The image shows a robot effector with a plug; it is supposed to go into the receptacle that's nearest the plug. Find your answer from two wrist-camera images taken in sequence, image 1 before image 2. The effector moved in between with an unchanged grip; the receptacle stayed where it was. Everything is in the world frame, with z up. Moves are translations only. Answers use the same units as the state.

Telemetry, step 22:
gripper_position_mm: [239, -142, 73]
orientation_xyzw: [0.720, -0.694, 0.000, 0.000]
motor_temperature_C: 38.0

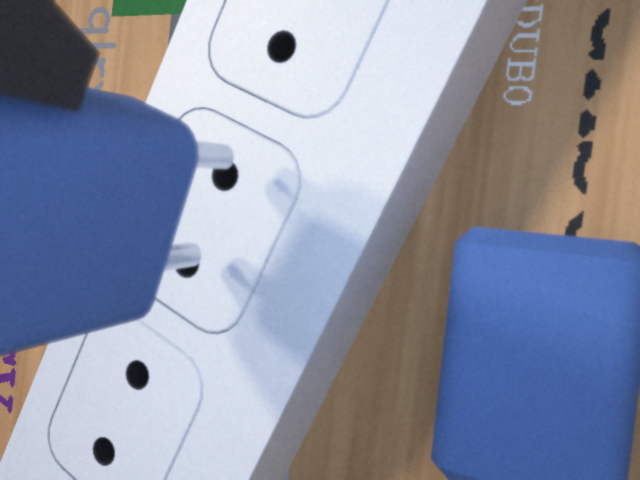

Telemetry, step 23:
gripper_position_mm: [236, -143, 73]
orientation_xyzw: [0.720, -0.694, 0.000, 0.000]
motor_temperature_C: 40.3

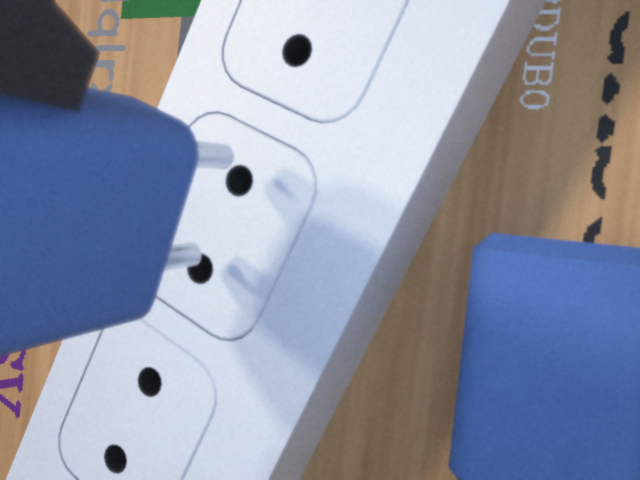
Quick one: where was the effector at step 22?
[239, -142, 73]
